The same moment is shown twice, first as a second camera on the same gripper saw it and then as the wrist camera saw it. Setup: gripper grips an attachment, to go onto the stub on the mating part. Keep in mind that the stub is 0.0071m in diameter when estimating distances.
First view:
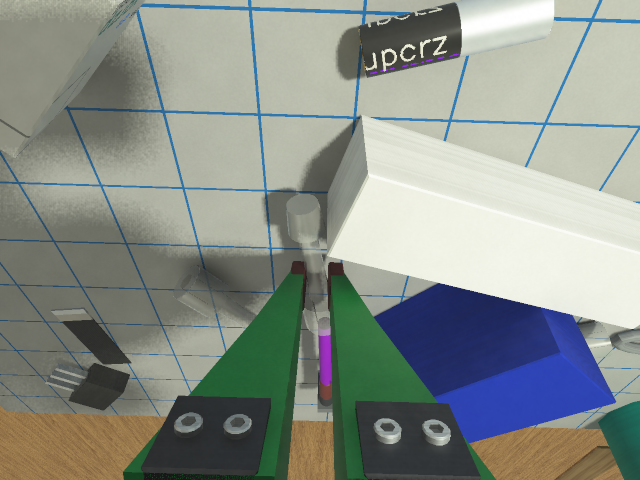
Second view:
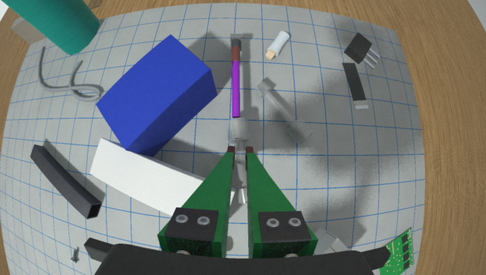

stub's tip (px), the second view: (236, 117)
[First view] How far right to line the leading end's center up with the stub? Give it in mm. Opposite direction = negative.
0.1
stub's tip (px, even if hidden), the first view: (325, 323)
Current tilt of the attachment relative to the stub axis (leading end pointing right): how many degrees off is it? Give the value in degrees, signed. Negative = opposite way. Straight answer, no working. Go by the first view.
6
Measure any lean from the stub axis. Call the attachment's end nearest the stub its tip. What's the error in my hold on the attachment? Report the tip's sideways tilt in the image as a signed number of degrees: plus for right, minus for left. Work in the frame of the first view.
6°
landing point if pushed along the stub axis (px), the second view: (236, 117)
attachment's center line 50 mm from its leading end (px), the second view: (243, 178)
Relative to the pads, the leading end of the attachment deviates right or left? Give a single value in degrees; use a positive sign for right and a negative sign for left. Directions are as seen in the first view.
8
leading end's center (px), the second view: (236, 120)
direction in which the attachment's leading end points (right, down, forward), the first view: [0.12, 0.71, 0.69]
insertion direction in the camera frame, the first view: [0.02, 0.71, 0.70]
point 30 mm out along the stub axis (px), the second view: (236, 151)
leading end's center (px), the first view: (324, 319)
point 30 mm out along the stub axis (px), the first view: (324, 283)
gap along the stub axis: 2.9 mm
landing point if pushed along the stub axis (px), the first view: (324, 322)
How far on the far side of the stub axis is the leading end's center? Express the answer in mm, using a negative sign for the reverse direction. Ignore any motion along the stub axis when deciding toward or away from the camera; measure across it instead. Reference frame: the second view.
0.2
